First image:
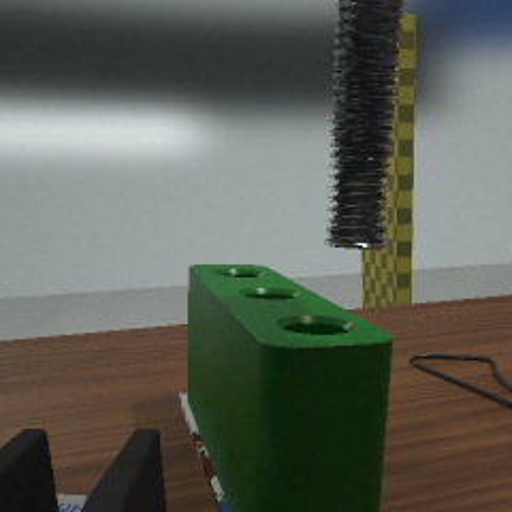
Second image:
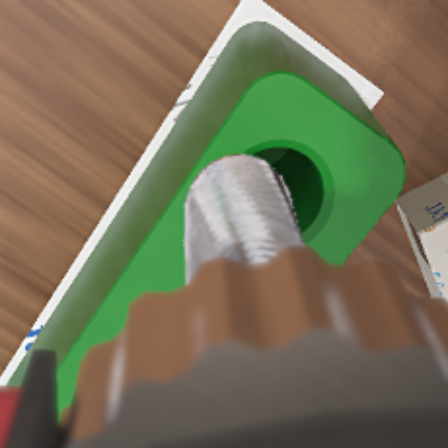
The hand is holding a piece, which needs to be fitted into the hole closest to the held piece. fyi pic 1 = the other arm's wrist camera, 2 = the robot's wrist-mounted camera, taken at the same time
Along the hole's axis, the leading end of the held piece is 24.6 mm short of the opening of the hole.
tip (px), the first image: [355, 246]
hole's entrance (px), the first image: [315, 324]
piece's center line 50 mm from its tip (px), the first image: [366, 76]
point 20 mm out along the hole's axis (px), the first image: [319, 260]
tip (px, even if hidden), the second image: [236, 204]
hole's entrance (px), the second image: [275, 199]
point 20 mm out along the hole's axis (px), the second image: [283, 230]
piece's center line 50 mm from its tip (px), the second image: [252, 310]
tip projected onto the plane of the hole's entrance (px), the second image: [231, 169]
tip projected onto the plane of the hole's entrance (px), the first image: [350, 323]
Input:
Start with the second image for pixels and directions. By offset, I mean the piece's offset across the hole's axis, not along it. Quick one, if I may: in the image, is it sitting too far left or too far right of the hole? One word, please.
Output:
left
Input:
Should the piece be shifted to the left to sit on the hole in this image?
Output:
No
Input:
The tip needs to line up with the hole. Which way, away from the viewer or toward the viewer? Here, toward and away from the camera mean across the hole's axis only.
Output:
away
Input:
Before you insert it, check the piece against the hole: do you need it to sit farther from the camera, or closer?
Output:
Farther
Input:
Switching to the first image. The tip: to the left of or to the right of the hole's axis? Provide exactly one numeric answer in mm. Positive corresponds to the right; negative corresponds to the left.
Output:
10.9
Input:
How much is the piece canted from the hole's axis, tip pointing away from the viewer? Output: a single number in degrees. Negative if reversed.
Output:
0
